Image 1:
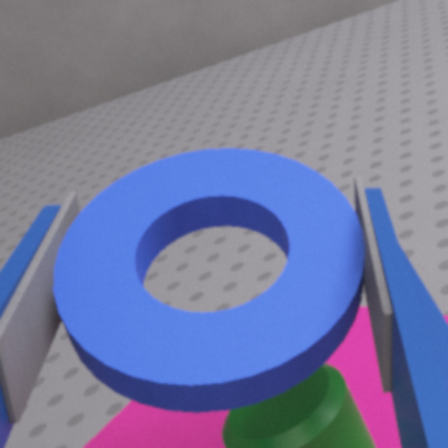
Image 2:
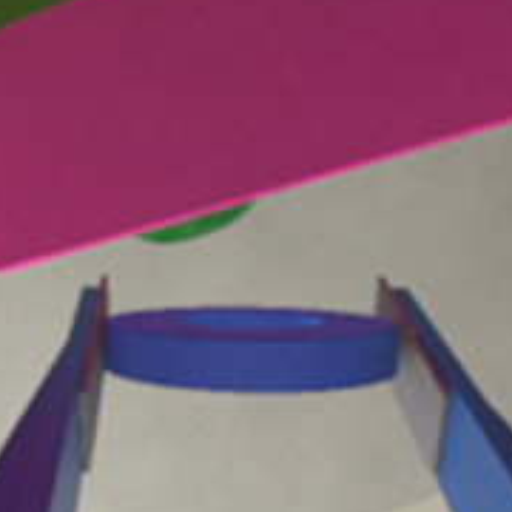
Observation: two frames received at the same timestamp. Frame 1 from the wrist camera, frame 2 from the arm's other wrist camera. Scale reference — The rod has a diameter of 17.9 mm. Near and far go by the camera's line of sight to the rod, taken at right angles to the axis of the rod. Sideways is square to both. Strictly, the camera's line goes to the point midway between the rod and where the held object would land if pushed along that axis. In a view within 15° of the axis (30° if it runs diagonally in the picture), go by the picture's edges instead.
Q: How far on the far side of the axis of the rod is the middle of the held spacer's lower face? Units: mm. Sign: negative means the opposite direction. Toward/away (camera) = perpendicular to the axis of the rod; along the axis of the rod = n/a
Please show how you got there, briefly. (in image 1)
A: Image 1: leading end at (218,280), rod at (278,398)
Image 2: leading end at (248,319), rod at (197,214)
Let g be the gap along the axis, d the offset away from image 1's camera, and s the offset to the right in image 1
s ≈ 0.0 mm
In image 1 it looks 16.8 mm out along the axis: 0.82 g + 0.57 d = 16.8
In image 2 it looks 15.1 mm out along the axis: 0.94 g - 0.32 d - 0.13 s = 15.1
Solving: g = 17.5 mm, d = 4.3 mm
Answer: +4.3

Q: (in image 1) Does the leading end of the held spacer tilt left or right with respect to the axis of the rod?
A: Left

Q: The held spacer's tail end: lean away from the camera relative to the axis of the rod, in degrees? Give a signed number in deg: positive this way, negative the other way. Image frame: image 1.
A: -27
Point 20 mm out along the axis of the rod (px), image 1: (216,277)
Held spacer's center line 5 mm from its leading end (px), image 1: (214,255)
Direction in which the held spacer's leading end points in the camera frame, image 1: [-0.03, 0.74, 0.67]
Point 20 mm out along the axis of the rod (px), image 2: (247,353)
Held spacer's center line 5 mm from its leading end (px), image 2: (247,357)
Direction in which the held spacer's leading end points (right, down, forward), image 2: [0.01, -1.00, -0.08]
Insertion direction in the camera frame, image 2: [-0.33, -0.85, -0.41]
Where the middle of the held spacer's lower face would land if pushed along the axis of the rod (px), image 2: (206,199)
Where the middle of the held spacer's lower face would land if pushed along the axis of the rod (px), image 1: (270,382)

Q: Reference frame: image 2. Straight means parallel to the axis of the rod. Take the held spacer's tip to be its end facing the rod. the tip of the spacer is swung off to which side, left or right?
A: right

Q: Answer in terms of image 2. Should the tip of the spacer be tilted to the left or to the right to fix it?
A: The tip should be tilted to the left.
